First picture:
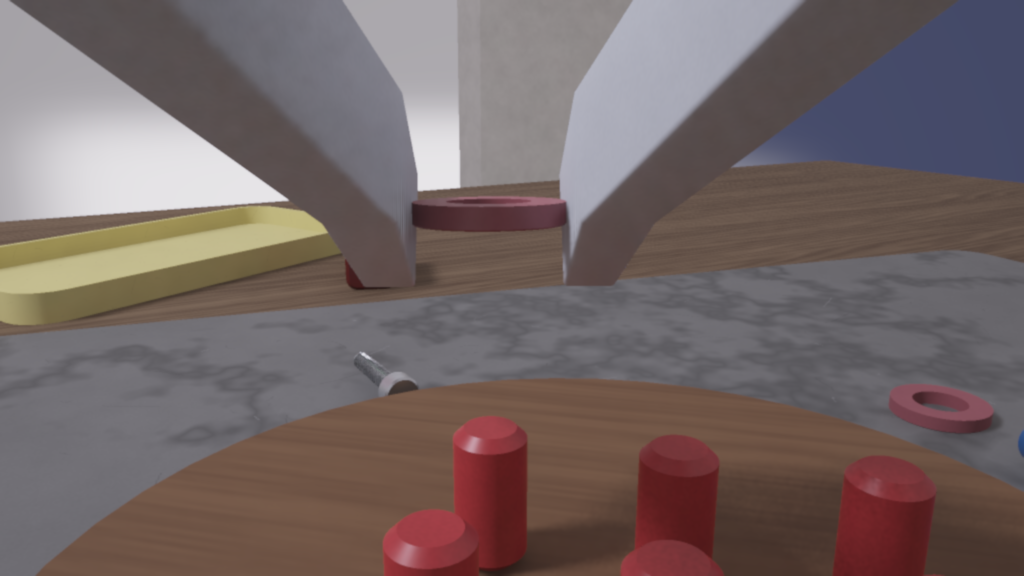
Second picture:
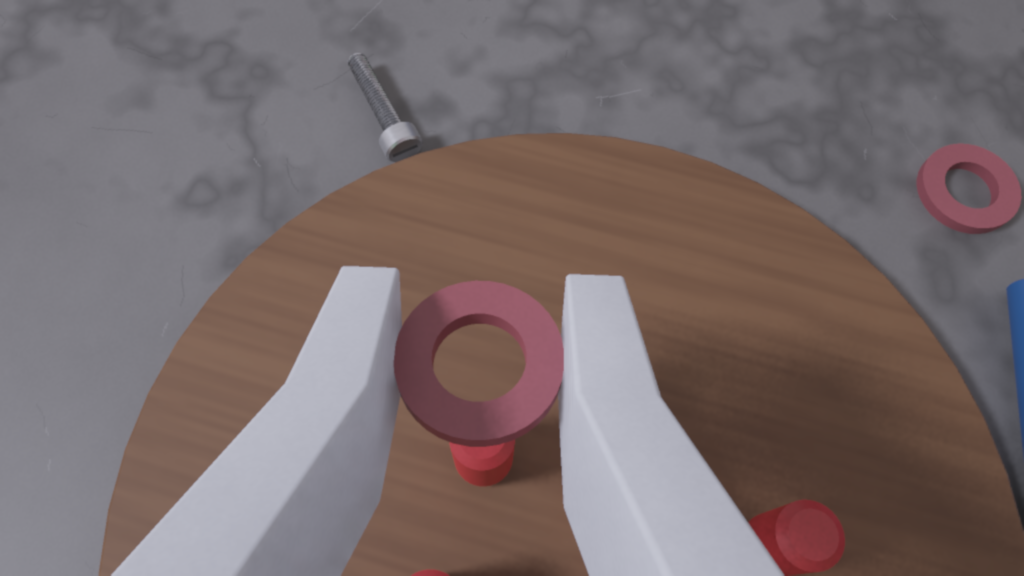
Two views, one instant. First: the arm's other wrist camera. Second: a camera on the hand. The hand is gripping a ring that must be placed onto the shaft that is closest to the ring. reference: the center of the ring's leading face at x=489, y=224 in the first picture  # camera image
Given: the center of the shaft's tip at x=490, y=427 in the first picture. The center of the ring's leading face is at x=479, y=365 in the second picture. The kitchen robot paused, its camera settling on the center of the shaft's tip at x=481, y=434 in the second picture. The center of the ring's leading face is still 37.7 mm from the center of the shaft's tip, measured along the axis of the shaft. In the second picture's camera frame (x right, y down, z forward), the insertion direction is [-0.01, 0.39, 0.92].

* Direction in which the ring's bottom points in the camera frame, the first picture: [0.01, 0.99, 0.16]
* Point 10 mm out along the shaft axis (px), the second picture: x=481, y=424
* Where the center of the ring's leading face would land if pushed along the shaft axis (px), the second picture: x=482, y=417
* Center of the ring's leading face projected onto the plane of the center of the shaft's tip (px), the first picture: x=490, y=418
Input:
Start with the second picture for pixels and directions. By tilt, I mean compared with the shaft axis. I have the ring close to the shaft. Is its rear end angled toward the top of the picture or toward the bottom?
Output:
Top
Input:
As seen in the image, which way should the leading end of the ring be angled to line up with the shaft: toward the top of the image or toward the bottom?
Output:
top
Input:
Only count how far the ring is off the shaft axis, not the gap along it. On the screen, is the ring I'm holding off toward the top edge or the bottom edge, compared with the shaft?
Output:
top
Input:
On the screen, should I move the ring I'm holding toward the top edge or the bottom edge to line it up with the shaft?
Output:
bottom
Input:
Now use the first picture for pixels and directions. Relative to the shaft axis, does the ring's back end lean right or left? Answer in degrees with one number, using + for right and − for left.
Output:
0
